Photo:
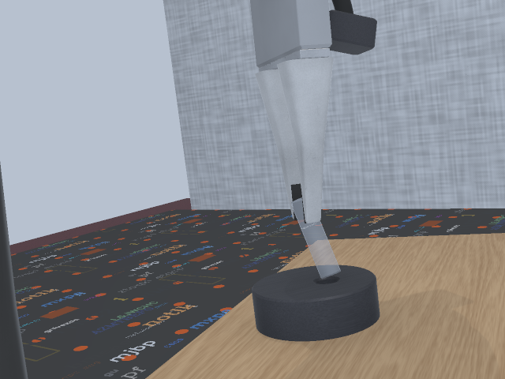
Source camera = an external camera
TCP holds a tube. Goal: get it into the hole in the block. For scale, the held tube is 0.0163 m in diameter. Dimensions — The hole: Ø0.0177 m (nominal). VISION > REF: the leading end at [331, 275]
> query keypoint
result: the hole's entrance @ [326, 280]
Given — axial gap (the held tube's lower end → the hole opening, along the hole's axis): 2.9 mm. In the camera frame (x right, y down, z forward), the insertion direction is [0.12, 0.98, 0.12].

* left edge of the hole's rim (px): [315, 281]
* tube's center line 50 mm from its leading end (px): [306, 215]
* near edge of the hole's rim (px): [326, 283]
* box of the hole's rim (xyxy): [315, 276, 337, 283]
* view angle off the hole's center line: 74 degrees
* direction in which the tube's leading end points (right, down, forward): [0.37, 0.92, -0.16]
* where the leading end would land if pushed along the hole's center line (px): [331, 279]
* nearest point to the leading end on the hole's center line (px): [326, 276]
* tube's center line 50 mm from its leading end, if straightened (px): [324, 211]
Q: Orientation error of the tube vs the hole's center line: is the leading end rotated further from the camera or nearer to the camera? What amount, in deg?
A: nearer, 15 degrees
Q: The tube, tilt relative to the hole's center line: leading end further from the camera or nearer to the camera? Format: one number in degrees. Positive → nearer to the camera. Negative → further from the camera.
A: 15
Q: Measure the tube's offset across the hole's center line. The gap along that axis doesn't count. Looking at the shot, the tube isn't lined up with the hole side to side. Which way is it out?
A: Right
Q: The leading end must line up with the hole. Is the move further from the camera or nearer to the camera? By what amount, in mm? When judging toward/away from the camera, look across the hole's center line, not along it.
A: Hard to tell from this view: probably between 4.0 mm nearer and 8.0 mm further. I'd look again from closer, or from another side.
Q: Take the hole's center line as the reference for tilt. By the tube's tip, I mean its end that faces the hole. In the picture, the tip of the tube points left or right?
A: right
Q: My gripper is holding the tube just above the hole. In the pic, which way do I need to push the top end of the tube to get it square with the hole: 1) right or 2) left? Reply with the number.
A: 1
